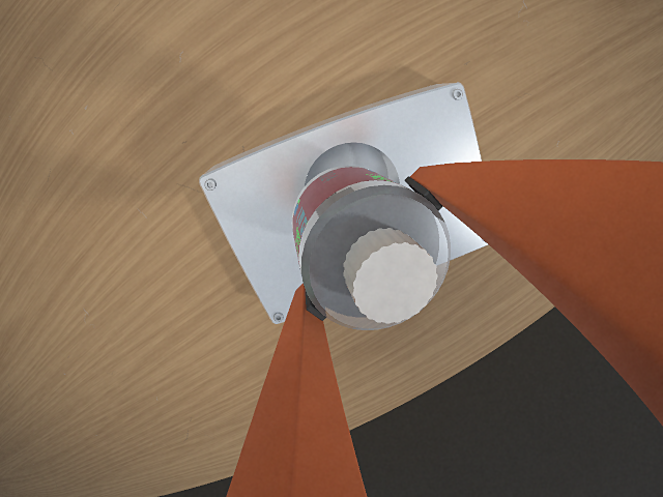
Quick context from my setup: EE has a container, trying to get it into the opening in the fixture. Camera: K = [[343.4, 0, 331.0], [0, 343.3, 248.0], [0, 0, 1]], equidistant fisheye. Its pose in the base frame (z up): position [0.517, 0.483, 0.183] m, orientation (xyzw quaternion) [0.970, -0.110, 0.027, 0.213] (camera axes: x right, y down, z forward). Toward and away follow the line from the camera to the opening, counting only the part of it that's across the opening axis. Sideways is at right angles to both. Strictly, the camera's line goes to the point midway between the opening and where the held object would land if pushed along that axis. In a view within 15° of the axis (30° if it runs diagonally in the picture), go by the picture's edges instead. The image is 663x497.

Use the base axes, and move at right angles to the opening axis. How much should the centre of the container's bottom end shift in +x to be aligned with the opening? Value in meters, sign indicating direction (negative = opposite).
0.0075

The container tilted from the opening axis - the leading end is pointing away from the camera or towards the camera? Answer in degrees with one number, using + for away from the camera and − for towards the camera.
2

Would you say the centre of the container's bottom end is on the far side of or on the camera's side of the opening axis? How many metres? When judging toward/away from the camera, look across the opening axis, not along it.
0.0022 m to the far side

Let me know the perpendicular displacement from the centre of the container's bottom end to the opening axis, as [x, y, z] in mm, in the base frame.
[7.5, 4.4, 0.0]

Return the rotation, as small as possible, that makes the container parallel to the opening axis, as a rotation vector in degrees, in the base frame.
[3, -4, 0]
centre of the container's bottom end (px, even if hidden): (346, 219)
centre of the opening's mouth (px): (353, 190)
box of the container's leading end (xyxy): [296, 169, 393, 265]
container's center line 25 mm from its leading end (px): (361, 238)
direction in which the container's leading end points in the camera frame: [-0.16, -0.34, 0.92]
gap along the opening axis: 0.0239 m
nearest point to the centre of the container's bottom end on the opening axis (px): (362, 205)
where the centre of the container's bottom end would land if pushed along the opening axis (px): (339, 202)
